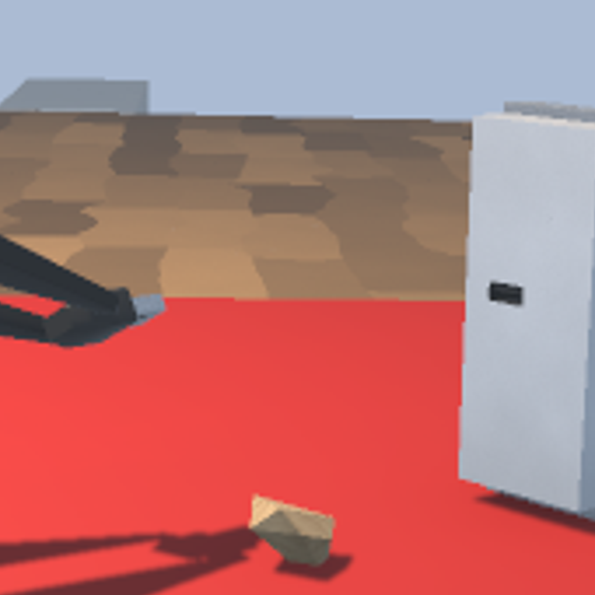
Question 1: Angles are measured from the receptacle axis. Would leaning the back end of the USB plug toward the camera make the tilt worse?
Yes

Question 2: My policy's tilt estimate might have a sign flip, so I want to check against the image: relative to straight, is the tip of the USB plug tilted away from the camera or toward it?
The tip is tilted away from the camera.

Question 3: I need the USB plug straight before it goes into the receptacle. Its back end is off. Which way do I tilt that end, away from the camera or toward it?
Away from the camera.

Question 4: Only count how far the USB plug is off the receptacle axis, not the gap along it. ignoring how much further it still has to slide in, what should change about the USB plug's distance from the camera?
make it closer

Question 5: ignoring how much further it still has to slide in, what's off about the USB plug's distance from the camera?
it's too far

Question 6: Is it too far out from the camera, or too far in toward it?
Too far out from the camera, 44.3 mm.

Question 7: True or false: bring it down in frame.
True

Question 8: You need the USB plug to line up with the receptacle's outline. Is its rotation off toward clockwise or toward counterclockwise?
It's off toward counterclockwise.
